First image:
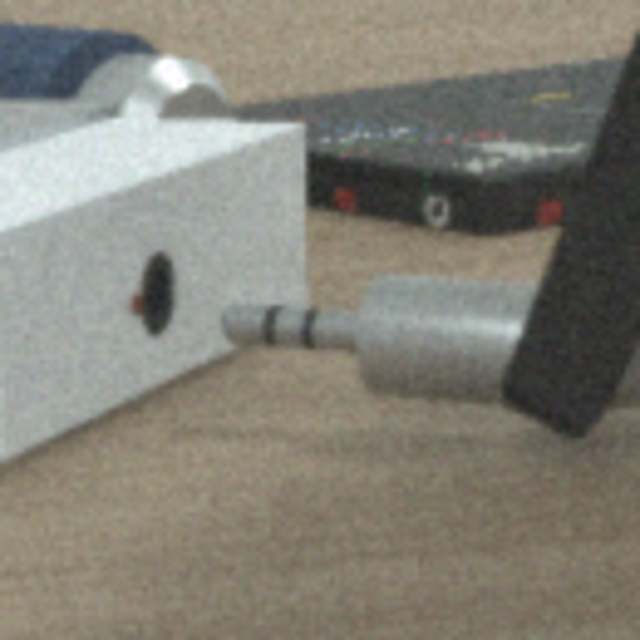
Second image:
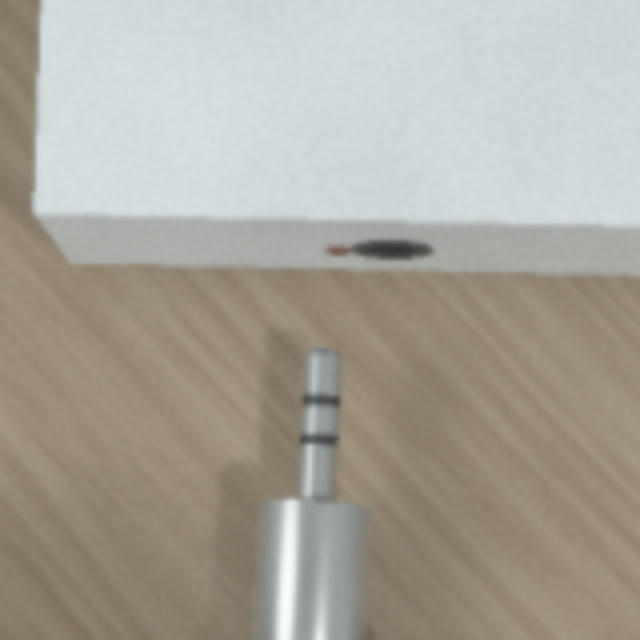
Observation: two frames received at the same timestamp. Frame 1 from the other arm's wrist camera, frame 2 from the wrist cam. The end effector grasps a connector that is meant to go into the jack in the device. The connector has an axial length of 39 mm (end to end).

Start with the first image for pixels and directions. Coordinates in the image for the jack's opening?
[157, 294]
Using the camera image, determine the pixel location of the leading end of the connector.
[226, 322]
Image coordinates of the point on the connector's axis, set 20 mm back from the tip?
[448, 340]
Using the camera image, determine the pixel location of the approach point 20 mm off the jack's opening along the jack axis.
[371, 306]
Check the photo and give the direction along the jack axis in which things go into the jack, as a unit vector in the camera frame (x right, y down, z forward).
[-0.86, -0.07, 0.51]
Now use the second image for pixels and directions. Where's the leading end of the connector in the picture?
[324, 350]
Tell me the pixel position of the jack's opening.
[391, 249]
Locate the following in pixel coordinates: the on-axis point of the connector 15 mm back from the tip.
[315, 516]
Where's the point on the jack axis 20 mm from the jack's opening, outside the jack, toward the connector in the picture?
[385, 472]
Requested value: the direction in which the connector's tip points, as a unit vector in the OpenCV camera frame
[0.05, -1.00, 0.00]
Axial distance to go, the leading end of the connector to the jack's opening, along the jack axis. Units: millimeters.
9.1 mm
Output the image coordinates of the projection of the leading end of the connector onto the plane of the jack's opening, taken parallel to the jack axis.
[327, 250]
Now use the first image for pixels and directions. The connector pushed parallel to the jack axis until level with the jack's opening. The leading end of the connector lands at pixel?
[130, 316]
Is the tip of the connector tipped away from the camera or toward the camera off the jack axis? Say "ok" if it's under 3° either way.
ok
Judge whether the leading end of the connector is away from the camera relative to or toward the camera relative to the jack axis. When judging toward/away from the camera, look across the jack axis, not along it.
Toward
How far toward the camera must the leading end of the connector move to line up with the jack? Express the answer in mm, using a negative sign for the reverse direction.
-5.5
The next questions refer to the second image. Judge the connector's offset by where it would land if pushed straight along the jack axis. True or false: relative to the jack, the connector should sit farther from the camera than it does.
False
